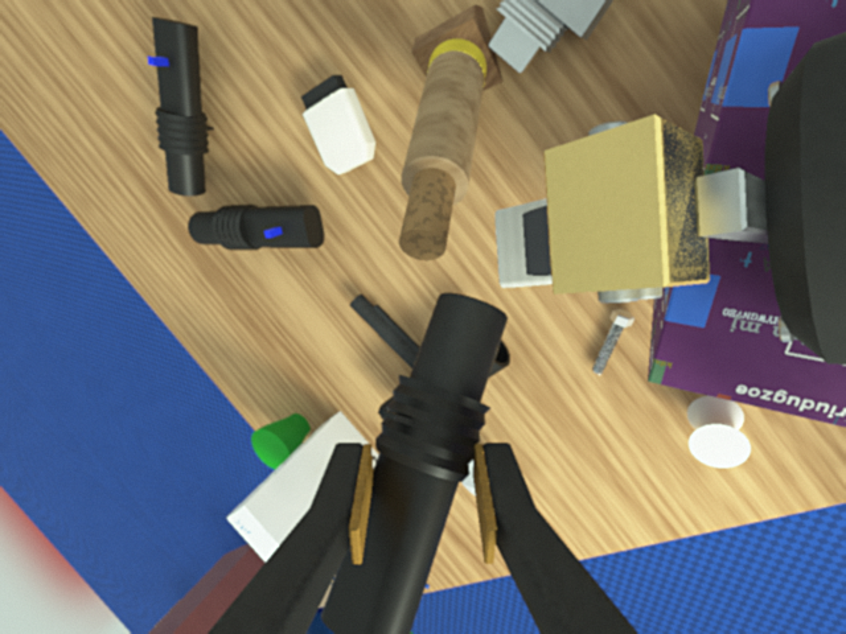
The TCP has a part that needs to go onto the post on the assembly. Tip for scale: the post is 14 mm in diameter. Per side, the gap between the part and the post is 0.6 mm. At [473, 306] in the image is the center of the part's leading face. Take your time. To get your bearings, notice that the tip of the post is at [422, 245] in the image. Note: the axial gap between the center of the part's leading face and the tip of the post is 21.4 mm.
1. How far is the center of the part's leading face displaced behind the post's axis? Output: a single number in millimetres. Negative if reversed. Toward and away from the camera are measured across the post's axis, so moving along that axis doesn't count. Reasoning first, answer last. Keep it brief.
Leading end at [473, 306], post at [422, 245]
Gap along the axis ≈ 21.4 mm
Pushed straight on, it lands at [480, 242]
Its miss has a component of 11.9 px toward the viewer
Scale that way ≈ 2.26 px/mm
Offset = 11.9 / 2.26 = 5.3 mm
Answer: -5.3
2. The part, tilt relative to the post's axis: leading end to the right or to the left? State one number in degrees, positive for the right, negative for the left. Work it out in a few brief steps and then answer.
Leading end at [473, 306]
50 mm back along its center line: [406, 500]
If it were straight, that would be at [448, 513]
The difference has a component of 40.4 px to the left
At about 4.55 px/mm, that's 40.4 / 4.55 = 8.9 mm
Its back end leans asin(8.9 / 50) = 10° that way, so its leading end points to the right
Answer: 10
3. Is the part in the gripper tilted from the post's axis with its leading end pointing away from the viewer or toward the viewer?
Toward
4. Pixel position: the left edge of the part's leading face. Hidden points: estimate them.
[438, 294]
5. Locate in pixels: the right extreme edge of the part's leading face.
[507, 318]
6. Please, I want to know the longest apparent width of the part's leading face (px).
73 px
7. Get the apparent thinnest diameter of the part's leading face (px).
17 px
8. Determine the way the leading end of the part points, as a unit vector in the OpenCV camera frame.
[0.33, -0.93, 0.18]
